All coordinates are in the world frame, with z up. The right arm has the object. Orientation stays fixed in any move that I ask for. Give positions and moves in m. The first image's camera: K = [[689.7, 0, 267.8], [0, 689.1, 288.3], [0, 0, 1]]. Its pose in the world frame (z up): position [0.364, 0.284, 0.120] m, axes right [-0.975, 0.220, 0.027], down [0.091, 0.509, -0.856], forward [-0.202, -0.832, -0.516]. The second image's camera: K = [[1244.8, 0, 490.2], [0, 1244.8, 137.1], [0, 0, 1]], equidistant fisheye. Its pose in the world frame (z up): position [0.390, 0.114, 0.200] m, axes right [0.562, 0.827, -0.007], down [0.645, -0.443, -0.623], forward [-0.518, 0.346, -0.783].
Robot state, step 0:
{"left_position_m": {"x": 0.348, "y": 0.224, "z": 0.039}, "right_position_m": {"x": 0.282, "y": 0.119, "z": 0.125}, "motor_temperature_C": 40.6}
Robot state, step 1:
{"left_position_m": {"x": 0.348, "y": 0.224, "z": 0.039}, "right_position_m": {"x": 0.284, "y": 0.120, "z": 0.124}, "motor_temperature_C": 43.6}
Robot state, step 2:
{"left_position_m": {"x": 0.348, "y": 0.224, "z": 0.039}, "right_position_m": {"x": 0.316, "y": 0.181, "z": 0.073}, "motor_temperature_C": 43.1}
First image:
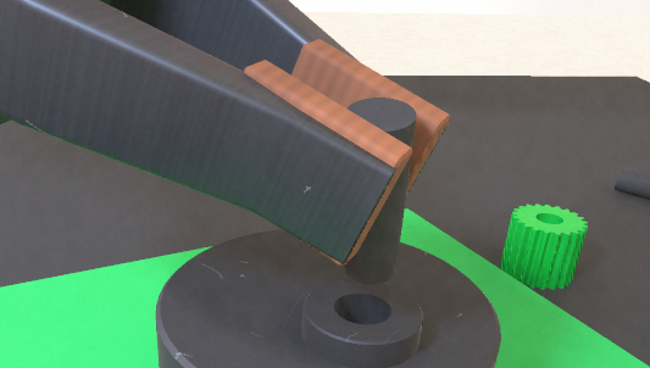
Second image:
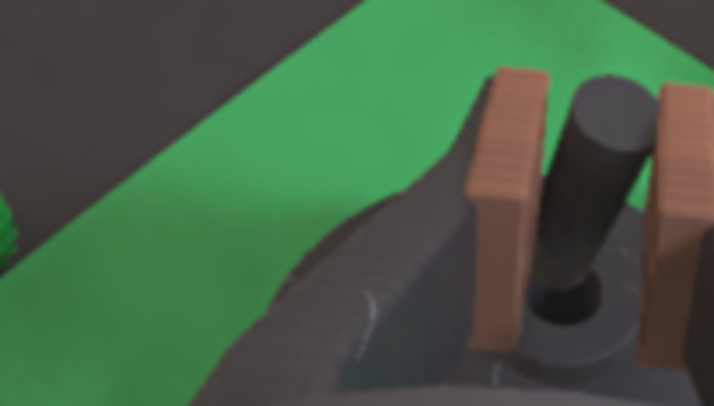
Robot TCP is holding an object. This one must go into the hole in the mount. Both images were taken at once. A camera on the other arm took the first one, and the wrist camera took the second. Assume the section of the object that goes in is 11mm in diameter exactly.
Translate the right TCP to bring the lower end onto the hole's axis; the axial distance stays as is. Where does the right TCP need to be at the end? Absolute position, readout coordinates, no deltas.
{"x": 0.317, "y": 0.182, "z": 0.073}
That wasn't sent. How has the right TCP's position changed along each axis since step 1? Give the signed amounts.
{"x": 0.032, "y": 0.061, "z": -0.051}
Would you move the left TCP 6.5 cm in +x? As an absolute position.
{"x": 0.413, "y": 0.224, "z": 0.039}
